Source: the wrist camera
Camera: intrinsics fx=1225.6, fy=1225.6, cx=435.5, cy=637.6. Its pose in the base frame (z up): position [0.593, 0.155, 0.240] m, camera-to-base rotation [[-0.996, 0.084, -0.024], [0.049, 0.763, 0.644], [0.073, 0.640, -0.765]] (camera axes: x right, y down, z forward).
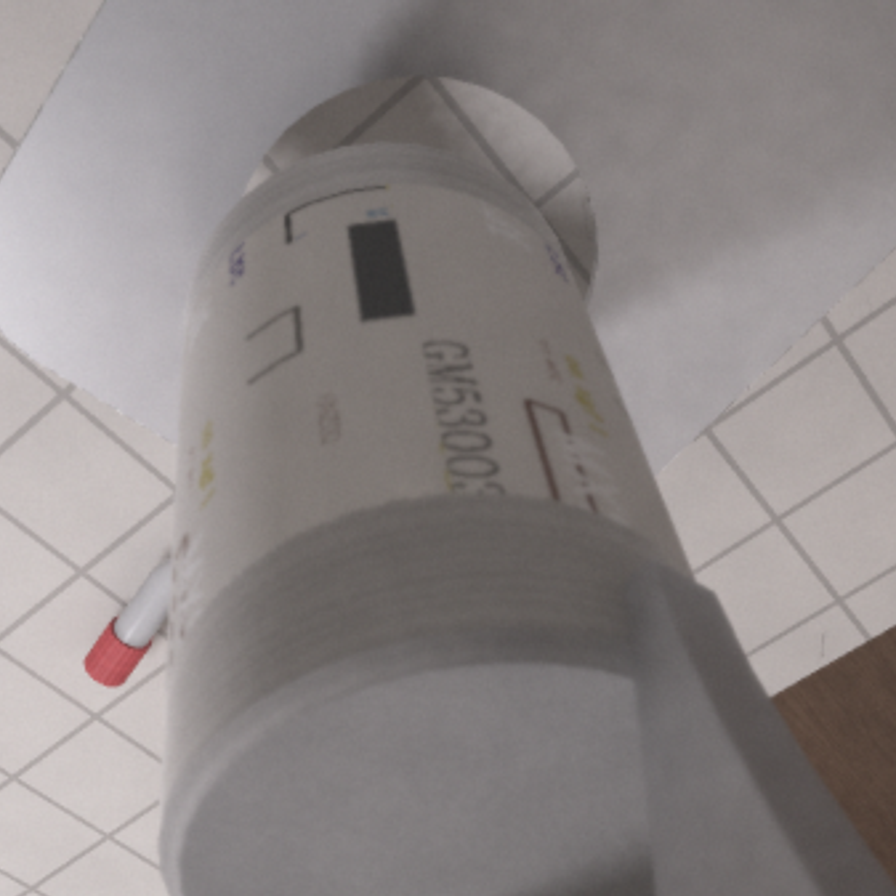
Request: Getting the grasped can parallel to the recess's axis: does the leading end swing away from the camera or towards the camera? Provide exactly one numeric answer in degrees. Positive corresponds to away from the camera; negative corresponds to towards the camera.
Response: 5
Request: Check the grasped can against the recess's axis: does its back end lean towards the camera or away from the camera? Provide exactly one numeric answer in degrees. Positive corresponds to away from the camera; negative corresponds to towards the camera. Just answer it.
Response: 5
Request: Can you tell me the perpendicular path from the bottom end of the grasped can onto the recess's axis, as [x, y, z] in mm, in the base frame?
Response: [-6.7, 1.0, 0.0]
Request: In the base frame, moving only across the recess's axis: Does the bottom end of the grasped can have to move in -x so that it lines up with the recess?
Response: yes
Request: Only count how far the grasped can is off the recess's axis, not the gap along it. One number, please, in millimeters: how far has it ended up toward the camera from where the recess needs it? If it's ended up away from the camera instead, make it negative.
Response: +1.3 mm
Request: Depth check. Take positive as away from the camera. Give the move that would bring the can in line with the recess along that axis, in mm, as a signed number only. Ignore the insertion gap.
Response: +1.3
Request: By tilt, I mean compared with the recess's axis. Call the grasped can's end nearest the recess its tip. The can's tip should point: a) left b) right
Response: b
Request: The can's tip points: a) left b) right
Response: a
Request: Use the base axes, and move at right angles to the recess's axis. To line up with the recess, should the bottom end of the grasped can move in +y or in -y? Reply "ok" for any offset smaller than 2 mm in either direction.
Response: ok
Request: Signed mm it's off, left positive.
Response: 6.6 mm
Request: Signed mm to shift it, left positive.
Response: -6.6 mm
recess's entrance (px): [416, 269]
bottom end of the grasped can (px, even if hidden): [381, 329]
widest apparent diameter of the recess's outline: 366 px
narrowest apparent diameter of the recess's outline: 349 px
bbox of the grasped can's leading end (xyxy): [199, 151, 557, 474]
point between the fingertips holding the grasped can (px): [465, 762]
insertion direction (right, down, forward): [-0.07, -0.64, 0.76]
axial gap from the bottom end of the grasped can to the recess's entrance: 23.2 mm
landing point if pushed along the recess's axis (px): [376, 267]
